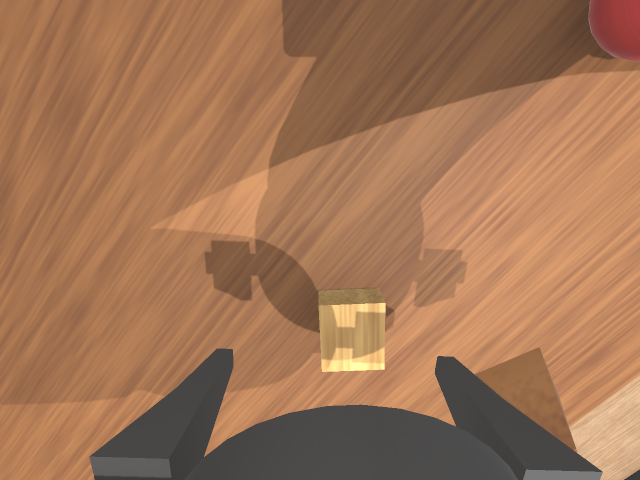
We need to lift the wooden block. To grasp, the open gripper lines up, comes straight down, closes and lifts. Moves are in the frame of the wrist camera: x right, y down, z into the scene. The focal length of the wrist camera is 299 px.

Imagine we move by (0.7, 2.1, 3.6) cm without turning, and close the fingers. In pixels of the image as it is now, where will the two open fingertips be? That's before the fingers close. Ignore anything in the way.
(265, 369) and (424, 374)

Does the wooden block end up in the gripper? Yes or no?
No
